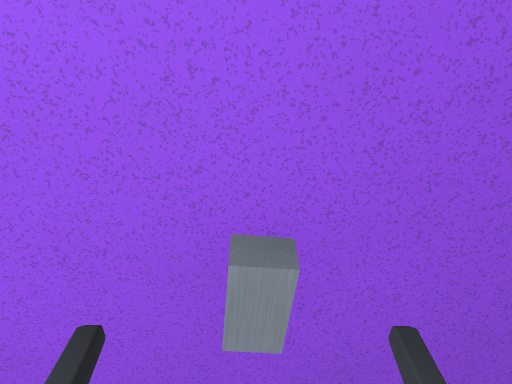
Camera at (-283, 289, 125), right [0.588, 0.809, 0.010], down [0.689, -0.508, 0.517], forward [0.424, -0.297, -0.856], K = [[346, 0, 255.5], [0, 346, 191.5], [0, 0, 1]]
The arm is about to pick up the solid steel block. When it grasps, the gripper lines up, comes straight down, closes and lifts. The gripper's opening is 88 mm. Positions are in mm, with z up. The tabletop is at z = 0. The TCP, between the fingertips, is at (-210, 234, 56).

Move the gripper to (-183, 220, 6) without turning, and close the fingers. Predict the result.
It's held firmly, and lifts cleanly.

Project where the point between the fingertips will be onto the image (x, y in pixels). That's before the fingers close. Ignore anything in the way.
(259, 280)

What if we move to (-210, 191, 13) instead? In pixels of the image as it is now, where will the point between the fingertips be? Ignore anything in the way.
(172, 285)

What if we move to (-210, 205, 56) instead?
(179, 365)

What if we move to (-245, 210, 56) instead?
(105, 300)

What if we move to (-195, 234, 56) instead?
(275, 355)

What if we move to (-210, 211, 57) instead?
(192, 360)
